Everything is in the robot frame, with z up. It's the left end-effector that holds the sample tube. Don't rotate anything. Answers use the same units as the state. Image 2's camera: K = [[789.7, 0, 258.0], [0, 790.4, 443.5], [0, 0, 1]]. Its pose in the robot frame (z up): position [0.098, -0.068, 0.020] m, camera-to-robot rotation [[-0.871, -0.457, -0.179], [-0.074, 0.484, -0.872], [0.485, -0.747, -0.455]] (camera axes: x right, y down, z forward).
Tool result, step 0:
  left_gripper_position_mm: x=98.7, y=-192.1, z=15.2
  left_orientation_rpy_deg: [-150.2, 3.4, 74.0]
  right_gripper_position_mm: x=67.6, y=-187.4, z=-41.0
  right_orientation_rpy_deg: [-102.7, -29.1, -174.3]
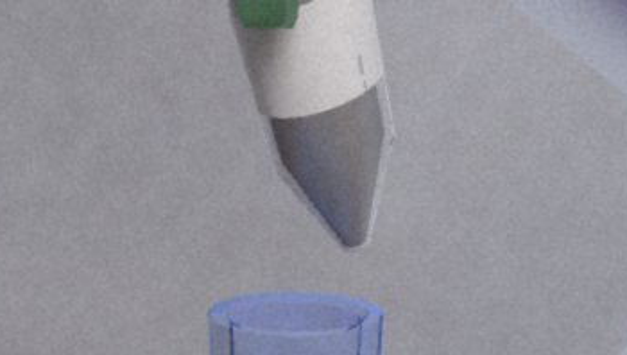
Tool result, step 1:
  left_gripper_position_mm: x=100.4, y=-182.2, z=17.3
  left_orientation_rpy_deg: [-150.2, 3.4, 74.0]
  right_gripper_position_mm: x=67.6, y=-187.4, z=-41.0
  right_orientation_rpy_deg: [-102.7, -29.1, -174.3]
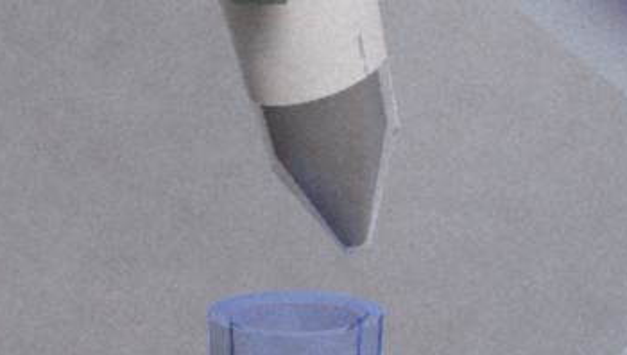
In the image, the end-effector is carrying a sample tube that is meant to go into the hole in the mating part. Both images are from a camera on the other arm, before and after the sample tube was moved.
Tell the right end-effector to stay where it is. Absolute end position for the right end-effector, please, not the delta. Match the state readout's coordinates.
x=67.6, y=-187.4, z=-41.0
